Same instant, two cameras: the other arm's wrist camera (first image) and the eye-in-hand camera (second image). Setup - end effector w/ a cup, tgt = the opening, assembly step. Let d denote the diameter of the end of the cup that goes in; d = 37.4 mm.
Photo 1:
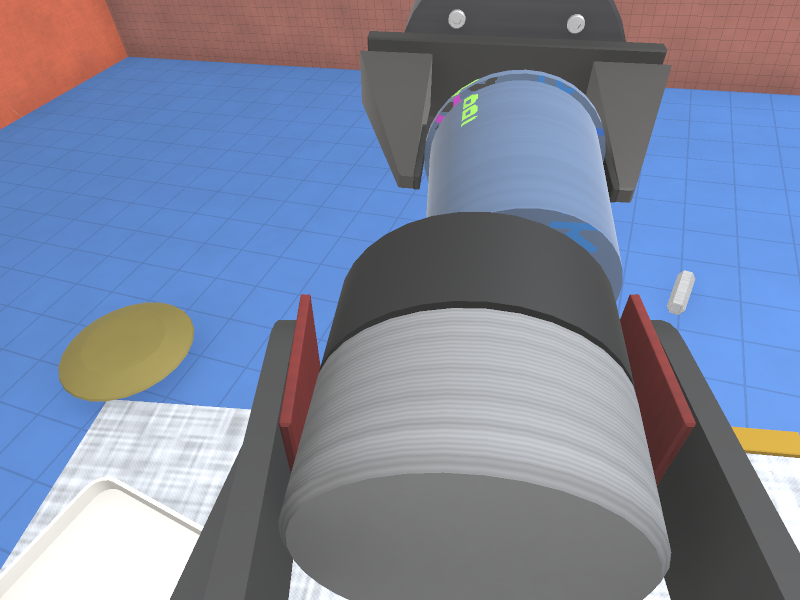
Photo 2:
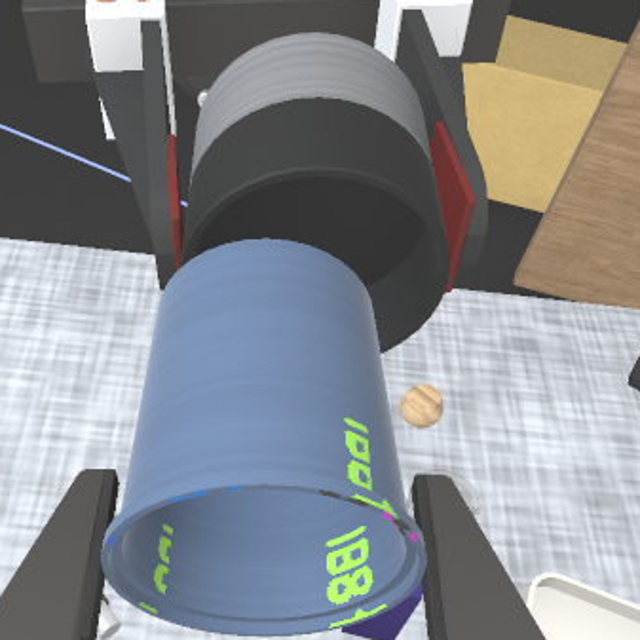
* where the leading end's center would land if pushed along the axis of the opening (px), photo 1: [521, 327]
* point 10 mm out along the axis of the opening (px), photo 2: [315, 322]

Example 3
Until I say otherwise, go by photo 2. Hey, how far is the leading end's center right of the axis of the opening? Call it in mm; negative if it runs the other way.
-9

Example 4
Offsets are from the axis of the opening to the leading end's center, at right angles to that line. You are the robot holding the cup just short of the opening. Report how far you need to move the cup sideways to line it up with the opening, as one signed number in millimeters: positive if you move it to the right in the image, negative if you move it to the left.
+9 mm
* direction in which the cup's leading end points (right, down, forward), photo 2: [0.00, -0.79, 0.61]
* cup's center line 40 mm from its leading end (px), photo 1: [513, 173]
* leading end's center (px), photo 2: [265, 325]
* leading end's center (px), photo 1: [519, 287]
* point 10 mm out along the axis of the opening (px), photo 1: [474, 285]
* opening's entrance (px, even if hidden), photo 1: [472, 322]
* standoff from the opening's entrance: 11 mm
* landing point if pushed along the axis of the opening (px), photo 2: [266, 283]
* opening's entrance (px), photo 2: [314, 283]
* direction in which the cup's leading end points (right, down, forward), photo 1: [-0.11, 0.71, -0.70]
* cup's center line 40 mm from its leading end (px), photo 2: [264, 525]

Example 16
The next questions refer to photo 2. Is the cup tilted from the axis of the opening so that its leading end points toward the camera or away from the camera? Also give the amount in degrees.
away, 1°

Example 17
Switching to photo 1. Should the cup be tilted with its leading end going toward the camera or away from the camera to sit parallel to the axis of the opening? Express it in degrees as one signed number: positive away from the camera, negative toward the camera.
-1

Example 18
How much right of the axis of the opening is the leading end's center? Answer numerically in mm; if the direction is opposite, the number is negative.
9
